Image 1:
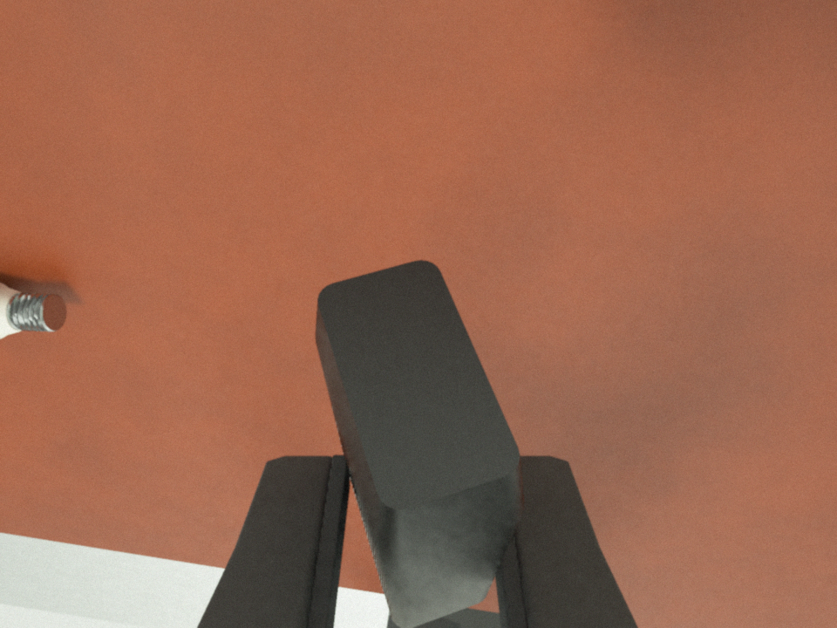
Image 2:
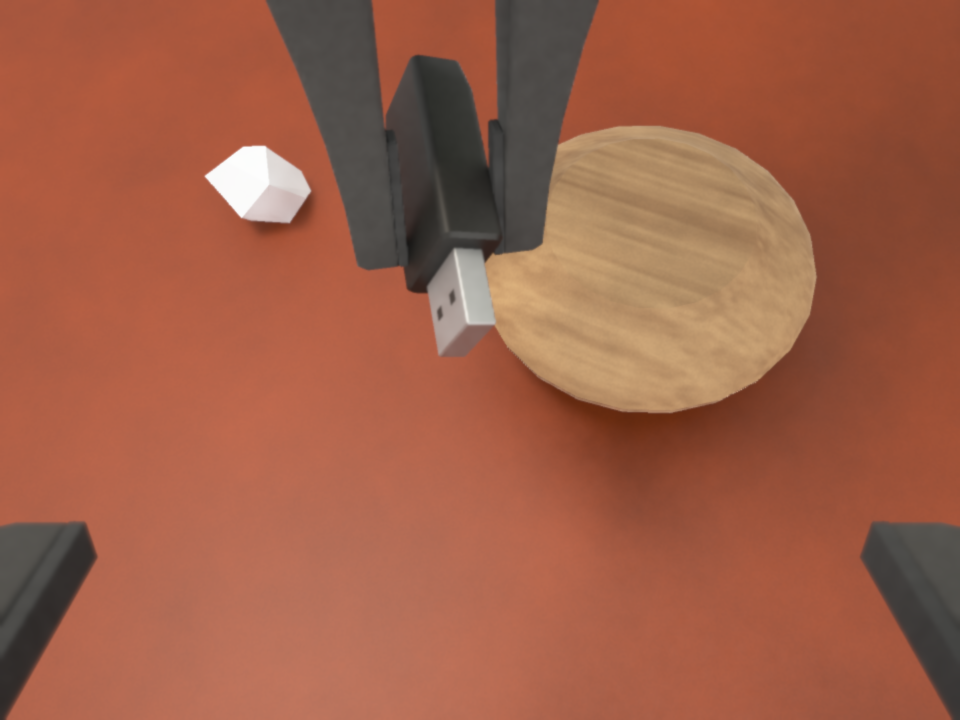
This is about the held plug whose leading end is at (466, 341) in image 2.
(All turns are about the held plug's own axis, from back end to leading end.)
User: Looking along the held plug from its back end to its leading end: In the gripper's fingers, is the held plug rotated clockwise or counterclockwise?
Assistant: Counterclockwise
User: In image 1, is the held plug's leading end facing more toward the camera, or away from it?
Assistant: Away
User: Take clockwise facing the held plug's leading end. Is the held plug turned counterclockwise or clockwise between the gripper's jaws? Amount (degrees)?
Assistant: Clockwise, 19°
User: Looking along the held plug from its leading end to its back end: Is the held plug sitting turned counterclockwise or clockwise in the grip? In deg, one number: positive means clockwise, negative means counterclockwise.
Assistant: 19
